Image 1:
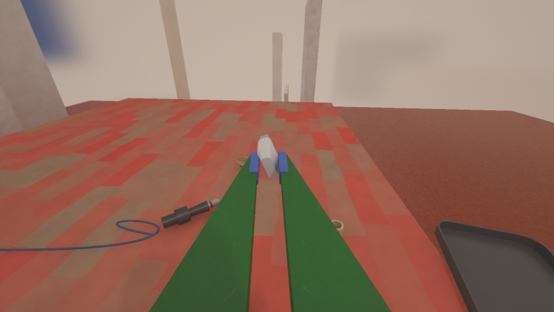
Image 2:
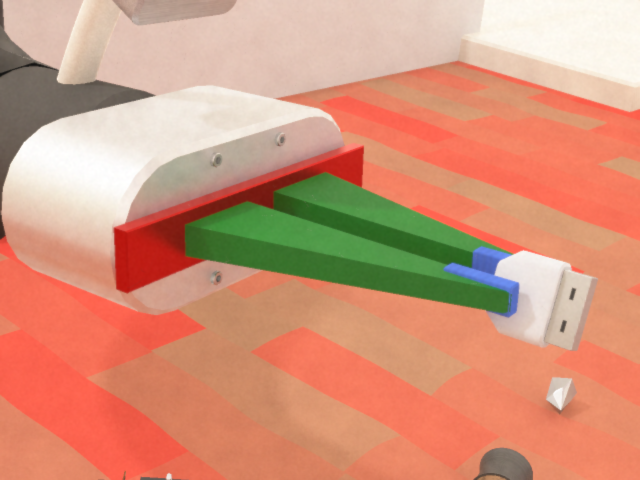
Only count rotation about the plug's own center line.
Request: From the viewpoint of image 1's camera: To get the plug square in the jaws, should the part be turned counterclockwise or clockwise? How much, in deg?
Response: clockwise, 21.7 deg
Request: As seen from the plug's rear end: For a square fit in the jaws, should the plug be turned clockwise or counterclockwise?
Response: clockwise
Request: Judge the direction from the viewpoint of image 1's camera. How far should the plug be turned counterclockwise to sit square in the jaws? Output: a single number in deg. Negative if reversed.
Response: -21.7
